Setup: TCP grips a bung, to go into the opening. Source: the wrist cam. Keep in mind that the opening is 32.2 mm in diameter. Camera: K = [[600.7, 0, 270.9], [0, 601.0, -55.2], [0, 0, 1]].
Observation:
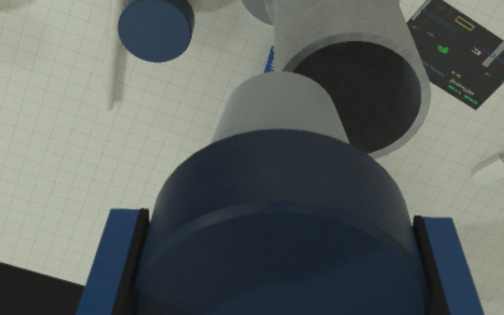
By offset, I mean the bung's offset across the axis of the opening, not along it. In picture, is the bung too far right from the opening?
No
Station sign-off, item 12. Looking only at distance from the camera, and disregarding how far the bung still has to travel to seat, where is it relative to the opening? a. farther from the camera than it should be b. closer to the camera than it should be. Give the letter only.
b
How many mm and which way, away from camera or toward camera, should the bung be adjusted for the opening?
3 mm away from the camera.
